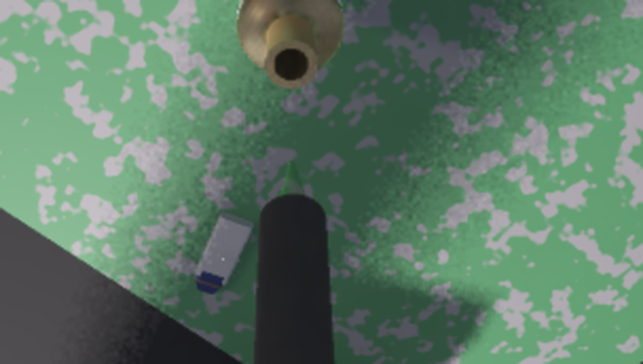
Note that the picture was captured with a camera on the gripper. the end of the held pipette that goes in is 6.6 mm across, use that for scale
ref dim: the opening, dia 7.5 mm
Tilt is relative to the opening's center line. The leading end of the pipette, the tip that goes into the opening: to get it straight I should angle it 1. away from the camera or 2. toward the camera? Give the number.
1
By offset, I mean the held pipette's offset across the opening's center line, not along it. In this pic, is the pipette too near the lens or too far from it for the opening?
Too far
